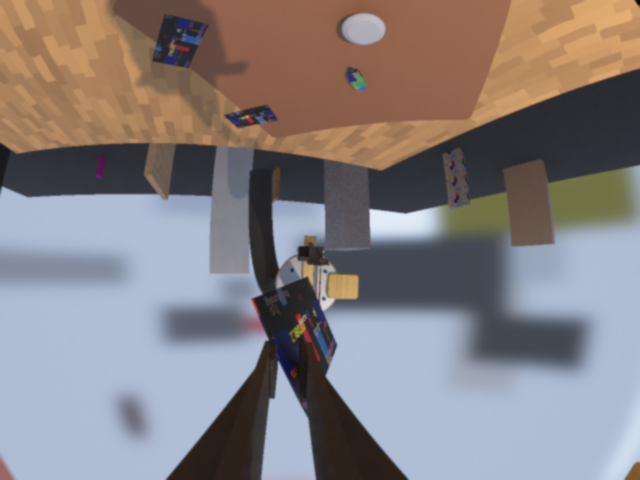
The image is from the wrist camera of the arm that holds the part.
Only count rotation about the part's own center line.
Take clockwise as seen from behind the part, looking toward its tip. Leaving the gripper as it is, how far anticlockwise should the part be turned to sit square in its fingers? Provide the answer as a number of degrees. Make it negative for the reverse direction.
-26

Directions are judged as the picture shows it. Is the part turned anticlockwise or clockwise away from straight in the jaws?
Anticlockwise

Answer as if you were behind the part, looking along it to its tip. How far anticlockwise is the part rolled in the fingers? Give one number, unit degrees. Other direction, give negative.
26
